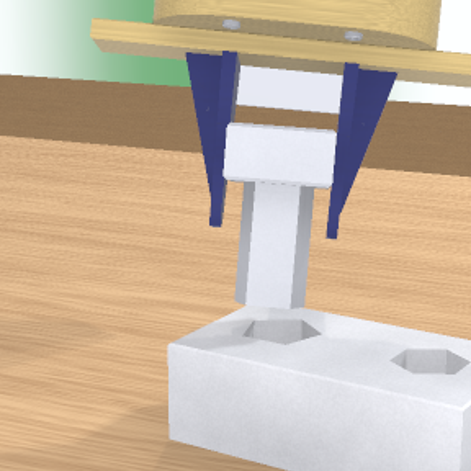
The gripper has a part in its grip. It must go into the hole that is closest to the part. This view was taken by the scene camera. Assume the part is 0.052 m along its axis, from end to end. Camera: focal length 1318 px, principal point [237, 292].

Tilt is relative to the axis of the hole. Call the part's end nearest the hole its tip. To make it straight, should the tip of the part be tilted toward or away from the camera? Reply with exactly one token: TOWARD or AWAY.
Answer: AWAY
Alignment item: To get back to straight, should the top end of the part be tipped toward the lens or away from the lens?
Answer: The top end should be tipped 14° toward the lens.
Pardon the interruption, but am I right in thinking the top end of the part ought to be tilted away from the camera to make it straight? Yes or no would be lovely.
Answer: No
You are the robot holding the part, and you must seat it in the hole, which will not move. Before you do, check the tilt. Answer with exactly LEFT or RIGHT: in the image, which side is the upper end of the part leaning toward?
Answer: RIGHT
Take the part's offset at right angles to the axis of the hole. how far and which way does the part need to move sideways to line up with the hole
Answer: 4 mm right
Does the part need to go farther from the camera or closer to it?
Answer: Closer to the camera, by 3 mm.
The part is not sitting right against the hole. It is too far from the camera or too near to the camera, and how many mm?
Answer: Too far from the camera, by 3 mm.
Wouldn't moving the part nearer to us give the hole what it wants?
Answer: Yes
